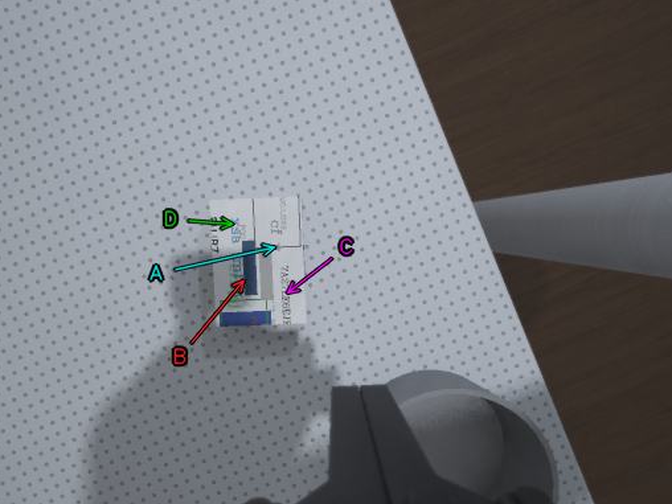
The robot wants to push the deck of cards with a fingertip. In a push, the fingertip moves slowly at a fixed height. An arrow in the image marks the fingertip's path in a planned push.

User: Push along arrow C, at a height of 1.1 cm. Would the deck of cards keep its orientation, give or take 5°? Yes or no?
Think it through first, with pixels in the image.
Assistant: The push goes from (331, 258) to (287, 292).
In the image, it goes mostly left.
The center of mass is at (260, 261).
The push's line passes below the center of mass.
Pushing left, below the center of mass, turns it clockwise.
Answer: No
